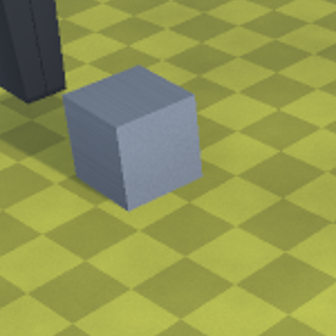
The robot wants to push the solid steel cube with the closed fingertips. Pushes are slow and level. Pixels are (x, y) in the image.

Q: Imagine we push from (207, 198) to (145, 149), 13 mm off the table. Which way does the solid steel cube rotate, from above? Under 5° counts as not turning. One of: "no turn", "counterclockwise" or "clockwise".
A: no turn

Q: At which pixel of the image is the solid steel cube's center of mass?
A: (133, 136)

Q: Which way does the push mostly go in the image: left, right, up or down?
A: left
